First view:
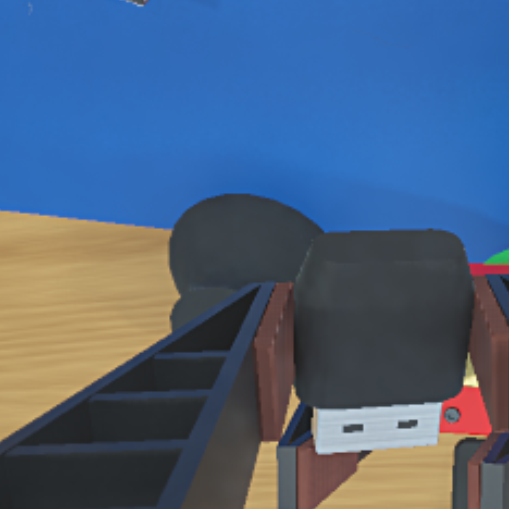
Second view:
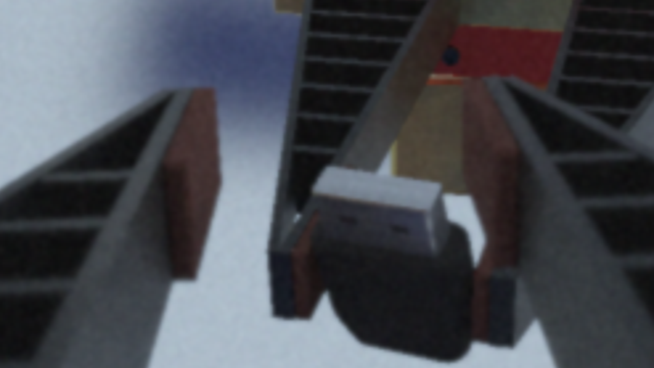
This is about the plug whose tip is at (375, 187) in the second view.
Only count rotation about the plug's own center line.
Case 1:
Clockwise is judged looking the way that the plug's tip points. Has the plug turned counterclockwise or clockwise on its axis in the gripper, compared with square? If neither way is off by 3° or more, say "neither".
Counterclockwise

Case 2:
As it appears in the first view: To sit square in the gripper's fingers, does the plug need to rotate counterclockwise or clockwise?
Clockwise

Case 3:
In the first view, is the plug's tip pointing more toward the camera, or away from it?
Away

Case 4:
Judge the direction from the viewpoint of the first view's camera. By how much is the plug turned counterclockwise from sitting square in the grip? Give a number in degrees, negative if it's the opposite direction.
10
